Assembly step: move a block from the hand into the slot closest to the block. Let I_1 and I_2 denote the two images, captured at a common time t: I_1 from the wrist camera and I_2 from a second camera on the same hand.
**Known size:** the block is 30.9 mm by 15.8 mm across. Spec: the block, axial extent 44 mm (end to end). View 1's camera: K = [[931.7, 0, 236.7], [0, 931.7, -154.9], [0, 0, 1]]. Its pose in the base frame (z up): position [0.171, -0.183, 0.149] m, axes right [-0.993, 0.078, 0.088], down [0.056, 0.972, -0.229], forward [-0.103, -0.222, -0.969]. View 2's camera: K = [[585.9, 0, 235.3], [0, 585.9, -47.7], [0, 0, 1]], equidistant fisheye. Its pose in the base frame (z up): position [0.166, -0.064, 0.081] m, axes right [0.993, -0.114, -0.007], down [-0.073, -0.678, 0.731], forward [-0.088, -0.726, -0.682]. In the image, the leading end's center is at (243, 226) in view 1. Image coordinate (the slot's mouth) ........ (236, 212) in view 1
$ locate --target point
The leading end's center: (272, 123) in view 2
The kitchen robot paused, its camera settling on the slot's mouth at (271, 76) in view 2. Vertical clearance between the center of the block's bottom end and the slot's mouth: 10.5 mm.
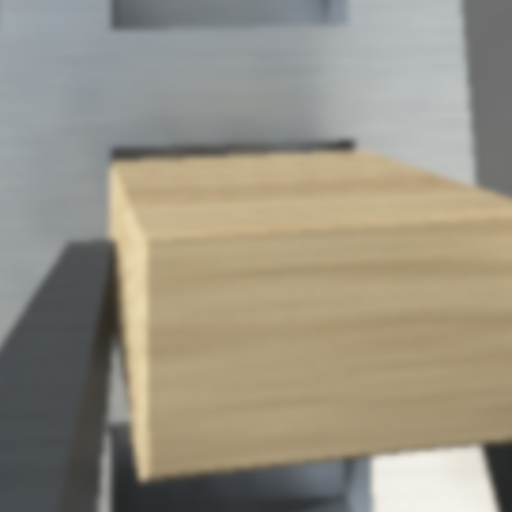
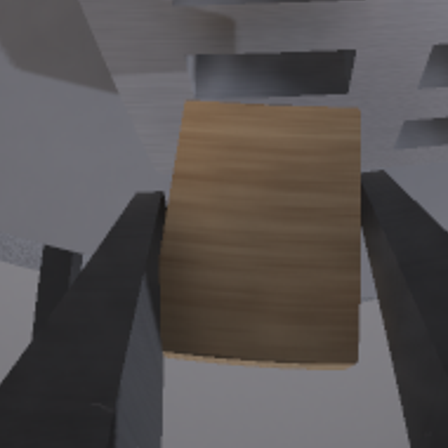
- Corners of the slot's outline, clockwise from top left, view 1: (110, 147), (355, 139), (362, 278), (109, 290)
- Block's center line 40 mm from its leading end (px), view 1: (339, 321)
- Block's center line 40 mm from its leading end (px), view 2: (254, 338)
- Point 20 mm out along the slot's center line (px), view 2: (273, 170)
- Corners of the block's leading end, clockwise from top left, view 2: (187, 99), (357, 107), (348, 143), (197, 136)
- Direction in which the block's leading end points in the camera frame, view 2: [0.10, -0.72, 0.69]
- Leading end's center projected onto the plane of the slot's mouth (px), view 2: (271, 76)
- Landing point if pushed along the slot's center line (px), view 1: (236, 212)
